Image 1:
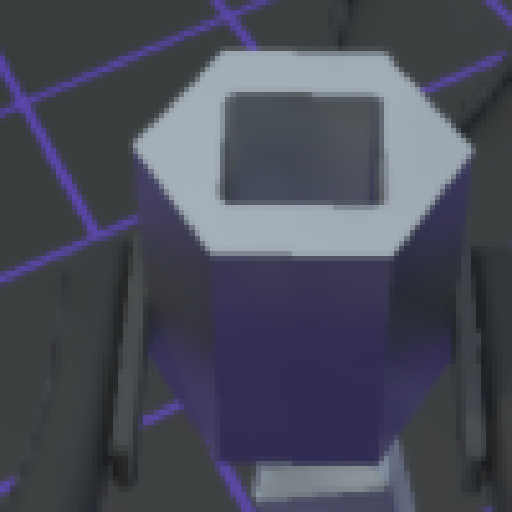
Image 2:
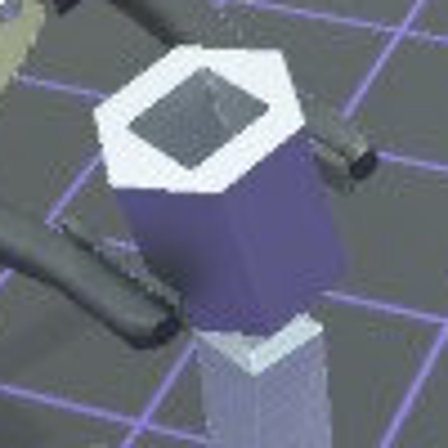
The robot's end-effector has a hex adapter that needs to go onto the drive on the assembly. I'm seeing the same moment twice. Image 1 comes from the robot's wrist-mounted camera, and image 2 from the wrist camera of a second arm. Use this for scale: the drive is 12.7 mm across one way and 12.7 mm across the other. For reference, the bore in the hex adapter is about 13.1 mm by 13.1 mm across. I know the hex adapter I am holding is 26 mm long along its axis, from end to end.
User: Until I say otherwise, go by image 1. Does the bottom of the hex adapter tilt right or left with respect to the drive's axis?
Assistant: left
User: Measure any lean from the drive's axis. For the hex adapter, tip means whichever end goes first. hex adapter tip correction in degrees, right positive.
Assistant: 10
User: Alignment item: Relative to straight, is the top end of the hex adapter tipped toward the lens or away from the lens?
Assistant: The top end is tipped 4° toward the lens.
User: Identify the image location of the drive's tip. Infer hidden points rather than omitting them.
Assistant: (318, 426)
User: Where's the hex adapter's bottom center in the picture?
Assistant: (300, 360)
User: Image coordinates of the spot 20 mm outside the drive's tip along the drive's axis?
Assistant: (278, 280)
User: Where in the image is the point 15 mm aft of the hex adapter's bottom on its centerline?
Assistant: (301, 245)
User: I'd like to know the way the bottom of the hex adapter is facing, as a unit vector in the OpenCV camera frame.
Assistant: [-0.01, 0.73, 0.69]
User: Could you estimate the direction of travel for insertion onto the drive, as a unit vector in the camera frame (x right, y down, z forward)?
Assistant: [0.18, 0.73, 0.66]
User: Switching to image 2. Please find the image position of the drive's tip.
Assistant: (256, 317)
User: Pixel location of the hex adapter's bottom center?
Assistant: (251, 264)
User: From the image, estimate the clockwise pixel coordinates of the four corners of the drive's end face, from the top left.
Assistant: (200, 318), (260, 280), (312, 317), (252, 356)
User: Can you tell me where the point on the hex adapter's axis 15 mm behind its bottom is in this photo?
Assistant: (221, 183)
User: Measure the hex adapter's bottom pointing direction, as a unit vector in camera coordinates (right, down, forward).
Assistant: [0.18, 0.63, 0.76]
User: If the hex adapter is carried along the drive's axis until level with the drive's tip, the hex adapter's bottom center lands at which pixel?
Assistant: (257, 318)
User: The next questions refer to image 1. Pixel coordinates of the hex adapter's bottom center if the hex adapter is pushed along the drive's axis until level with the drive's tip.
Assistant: (318, 425)
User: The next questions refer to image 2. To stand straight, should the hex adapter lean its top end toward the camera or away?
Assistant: away
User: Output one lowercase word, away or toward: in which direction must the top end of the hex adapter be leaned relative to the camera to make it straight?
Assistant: away
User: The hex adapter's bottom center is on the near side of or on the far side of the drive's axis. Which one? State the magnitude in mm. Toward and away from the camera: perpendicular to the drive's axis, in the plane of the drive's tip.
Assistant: 0 mm
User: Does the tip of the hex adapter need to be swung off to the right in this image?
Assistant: No.
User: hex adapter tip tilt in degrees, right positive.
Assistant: 10
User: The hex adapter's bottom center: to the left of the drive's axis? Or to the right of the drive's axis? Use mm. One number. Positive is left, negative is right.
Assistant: 0
